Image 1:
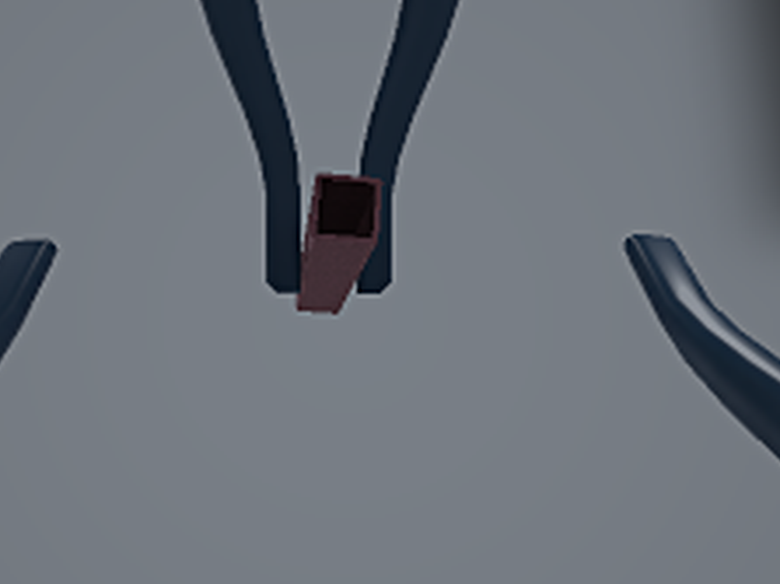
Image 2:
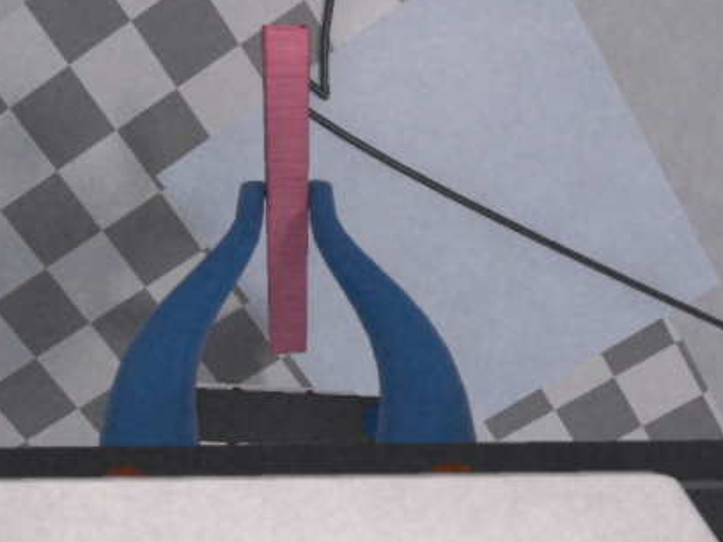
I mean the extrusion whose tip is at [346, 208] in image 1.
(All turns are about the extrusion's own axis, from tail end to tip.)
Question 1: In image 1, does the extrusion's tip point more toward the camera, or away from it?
toward

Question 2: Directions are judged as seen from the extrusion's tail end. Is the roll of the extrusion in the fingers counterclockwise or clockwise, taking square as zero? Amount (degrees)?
5° counterclockwise
